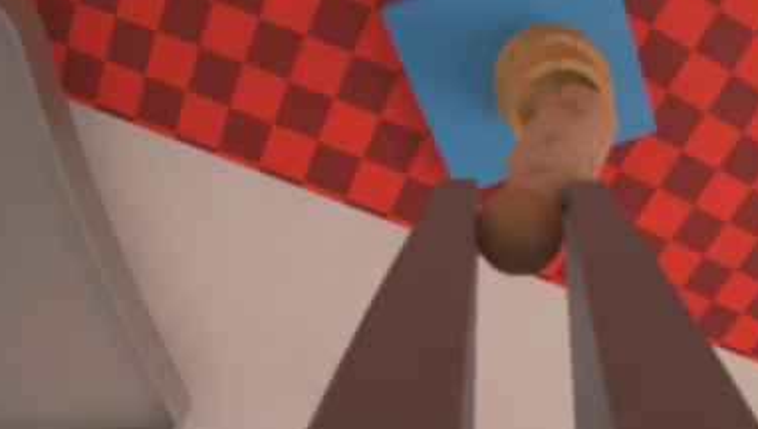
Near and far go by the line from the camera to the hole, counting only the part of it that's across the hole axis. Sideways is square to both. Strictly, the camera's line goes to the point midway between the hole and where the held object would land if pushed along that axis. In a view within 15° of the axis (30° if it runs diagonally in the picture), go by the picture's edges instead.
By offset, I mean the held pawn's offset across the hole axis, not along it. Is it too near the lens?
Yes

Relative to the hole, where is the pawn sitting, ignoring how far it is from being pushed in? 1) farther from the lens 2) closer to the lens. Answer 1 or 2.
2

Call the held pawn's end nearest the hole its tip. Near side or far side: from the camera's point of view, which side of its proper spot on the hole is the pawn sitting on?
Near side

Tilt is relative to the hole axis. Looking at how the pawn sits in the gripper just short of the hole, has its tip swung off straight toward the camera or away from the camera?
Its tip has swung 2° toward the camera.

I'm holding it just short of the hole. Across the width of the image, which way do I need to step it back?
To the left.

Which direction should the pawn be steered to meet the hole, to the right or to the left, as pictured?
It should be steered to the left.

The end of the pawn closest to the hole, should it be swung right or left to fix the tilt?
It should be swung left.
